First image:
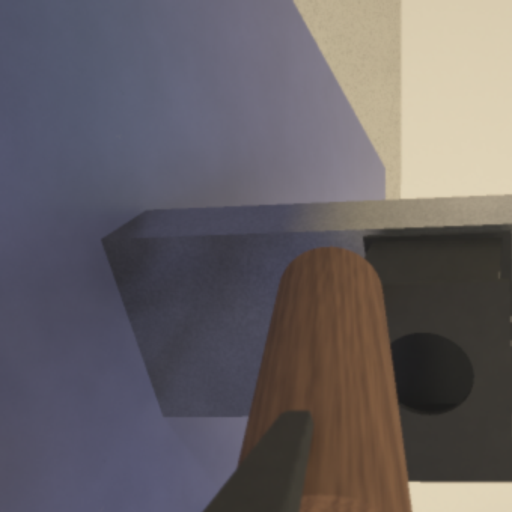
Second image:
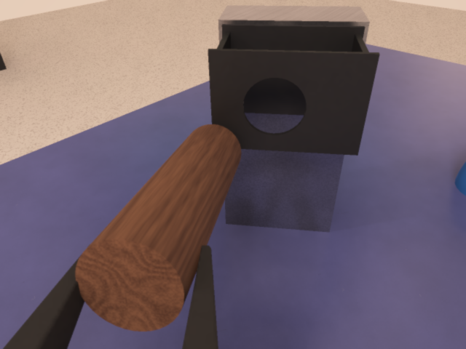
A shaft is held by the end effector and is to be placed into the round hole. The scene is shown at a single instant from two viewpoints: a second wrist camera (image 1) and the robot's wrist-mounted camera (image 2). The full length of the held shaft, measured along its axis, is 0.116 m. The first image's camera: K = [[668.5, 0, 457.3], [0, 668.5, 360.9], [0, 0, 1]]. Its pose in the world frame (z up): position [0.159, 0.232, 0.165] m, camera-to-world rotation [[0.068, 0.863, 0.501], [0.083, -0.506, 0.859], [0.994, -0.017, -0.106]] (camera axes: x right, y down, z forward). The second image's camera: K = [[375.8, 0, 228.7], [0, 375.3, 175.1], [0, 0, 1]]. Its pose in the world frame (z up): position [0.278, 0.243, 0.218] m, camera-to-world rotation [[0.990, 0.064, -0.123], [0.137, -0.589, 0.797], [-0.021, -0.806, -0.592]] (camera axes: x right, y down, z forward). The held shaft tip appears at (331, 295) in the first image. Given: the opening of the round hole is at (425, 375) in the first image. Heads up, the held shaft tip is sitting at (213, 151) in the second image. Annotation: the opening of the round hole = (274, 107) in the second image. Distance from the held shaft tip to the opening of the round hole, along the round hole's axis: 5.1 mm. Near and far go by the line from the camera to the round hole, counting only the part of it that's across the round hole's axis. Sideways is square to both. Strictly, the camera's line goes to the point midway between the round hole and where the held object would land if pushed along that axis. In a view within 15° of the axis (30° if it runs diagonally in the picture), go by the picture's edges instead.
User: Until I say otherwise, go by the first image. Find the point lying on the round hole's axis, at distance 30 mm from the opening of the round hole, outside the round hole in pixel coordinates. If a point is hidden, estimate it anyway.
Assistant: (413, 428)
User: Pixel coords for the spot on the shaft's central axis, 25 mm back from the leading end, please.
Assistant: (329, 330)
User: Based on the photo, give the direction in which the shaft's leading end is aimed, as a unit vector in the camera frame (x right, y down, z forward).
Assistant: [-0.15, -0.47, 0.87]
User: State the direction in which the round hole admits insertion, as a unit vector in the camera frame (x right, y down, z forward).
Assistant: [0.08, -0.51, 0.86]
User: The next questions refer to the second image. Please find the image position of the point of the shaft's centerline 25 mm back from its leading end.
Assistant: (202, 168)
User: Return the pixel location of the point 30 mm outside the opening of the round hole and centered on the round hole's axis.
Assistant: (271, 137)
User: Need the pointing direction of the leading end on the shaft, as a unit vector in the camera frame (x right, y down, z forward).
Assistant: [0.16, -0.38, 0.91]
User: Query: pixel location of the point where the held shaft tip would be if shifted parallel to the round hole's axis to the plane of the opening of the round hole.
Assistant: (214, 147)
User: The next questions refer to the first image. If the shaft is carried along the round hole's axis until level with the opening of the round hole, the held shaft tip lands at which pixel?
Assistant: (335, 289)
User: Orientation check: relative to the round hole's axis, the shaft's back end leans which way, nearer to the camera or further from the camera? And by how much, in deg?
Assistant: 7.2 deg nearer
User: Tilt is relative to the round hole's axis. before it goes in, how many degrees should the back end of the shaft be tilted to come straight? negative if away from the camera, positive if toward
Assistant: -7.2°
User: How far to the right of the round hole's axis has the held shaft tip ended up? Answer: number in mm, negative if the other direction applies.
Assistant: -37.3
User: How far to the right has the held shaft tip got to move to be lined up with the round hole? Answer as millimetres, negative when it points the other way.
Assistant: +37.3
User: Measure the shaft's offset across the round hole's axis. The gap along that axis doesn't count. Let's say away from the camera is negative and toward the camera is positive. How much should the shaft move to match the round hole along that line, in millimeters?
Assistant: -18.1 mm
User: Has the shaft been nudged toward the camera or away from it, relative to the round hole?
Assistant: Toward it
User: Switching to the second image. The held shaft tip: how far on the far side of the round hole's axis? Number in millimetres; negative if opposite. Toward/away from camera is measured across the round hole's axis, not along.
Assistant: +31.6
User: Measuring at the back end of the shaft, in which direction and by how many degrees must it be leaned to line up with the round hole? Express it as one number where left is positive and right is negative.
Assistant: -3.9°
